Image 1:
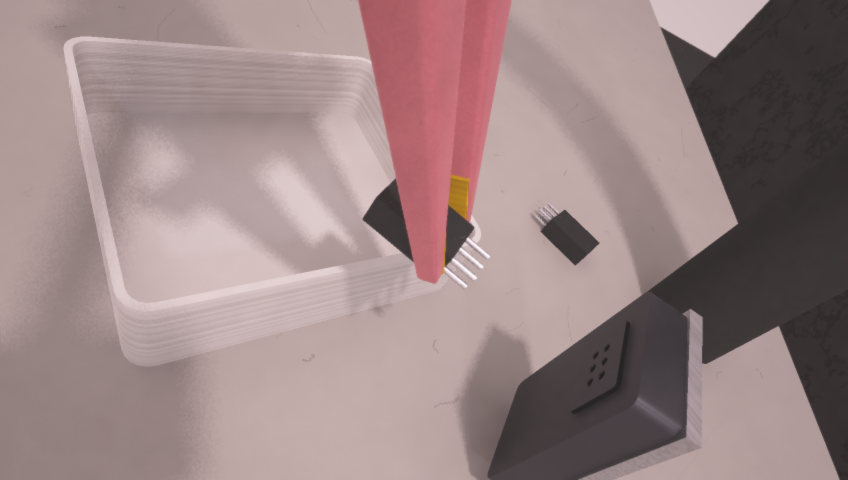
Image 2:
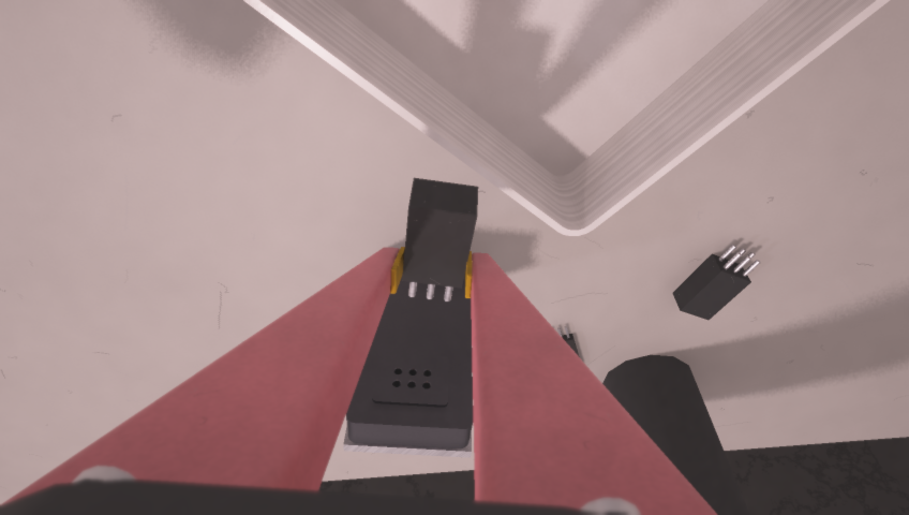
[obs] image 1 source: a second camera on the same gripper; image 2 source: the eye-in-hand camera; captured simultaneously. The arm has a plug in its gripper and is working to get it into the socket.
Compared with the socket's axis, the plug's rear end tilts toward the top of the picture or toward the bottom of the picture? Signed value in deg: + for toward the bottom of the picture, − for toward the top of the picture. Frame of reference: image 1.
-5.3
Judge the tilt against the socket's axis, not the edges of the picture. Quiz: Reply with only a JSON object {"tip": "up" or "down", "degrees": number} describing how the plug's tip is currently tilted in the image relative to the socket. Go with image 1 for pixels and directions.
{"tip": "down", "degrees": 5.3}
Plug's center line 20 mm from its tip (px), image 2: x=437, y=241
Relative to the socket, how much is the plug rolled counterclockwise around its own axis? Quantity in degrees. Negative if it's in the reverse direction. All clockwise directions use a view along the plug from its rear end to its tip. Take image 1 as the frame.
-1.9
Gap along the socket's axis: 42.8 mm
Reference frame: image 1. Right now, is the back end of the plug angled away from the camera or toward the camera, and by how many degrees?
Toward the camera, 2.0 degrees
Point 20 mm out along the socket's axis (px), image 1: x=539, y=324
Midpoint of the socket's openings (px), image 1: x=598, y=364
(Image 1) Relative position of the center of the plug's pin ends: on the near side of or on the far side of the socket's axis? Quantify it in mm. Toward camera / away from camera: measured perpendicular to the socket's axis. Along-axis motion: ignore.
3.0 mm to the far side
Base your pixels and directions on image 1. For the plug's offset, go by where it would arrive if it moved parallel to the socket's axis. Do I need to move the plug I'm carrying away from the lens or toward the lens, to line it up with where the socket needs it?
I need to move it toward the lens.
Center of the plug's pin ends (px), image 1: x=477, y=272
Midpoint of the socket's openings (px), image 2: x=412, y=377
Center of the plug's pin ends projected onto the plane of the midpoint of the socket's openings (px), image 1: x=599, y=355
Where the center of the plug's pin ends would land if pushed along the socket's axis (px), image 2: x=423, y=377
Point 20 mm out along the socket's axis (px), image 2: x=414, y=340
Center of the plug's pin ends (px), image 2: x=430, y=290
